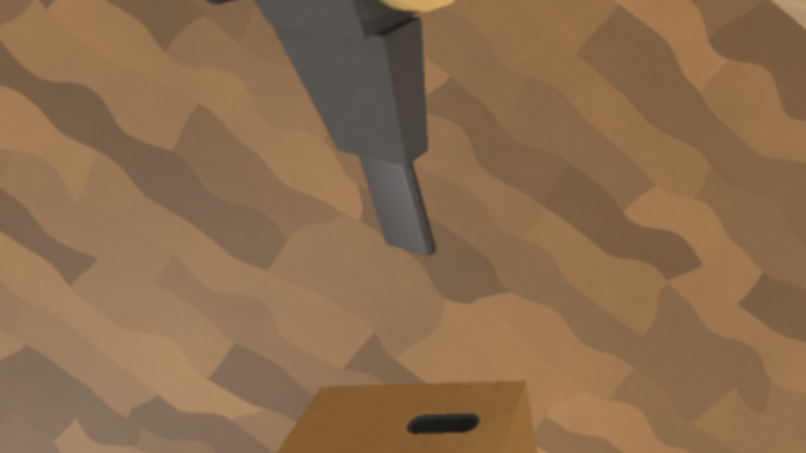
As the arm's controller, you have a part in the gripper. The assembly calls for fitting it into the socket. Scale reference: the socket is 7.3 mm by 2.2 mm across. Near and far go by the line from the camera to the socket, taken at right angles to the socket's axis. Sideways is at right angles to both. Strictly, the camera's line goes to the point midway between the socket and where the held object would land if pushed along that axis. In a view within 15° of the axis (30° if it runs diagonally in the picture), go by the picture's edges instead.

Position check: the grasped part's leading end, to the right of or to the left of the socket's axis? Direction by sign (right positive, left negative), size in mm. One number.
0.4

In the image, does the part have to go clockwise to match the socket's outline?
No.

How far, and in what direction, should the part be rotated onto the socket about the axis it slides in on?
23 degrees counterclockwise

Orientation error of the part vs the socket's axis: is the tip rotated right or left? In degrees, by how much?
4 deg right

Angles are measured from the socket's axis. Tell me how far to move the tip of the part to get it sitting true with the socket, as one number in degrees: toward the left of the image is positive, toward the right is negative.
4°

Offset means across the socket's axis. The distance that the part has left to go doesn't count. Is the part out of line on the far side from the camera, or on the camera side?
On the far side from the camera, 2.6 mm.

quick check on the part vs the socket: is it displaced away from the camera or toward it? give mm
away from the camera, 2.6 mm

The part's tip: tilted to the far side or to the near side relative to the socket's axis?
far side

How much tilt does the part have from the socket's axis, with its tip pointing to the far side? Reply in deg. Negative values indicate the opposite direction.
6
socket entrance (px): [443, 423]
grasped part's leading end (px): [411, 247]
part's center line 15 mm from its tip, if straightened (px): [383, 113]
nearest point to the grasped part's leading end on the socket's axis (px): [409, 260]
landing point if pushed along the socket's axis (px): [444, 407]
